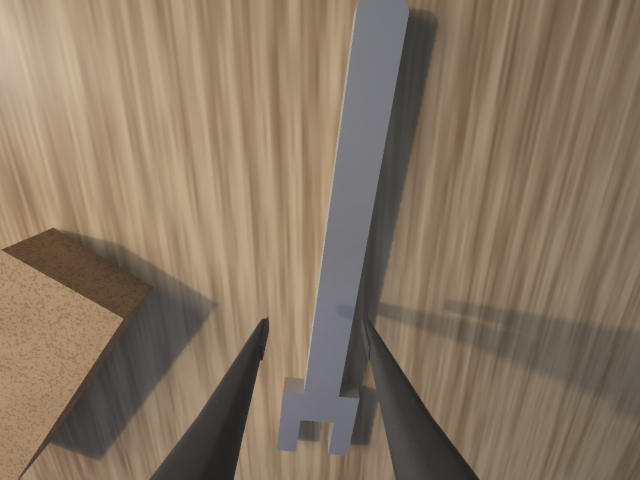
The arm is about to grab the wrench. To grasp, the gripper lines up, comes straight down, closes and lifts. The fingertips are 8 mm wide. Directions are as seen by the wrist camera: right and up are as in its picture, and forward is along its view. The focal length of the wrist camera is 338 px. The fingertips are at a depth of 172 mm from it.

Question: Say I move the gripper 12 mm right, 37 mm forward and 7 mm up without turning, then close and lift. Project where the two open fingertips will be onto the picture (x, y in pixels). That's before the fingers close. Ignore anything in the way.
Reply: [297, 298] and [373, 298]

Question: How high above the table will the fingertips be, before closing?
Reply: 8 mm

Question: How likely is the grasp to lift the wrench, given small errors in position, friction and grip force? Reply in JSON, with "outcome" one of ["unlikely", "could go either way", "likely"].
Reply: {"outcome": "likely"}
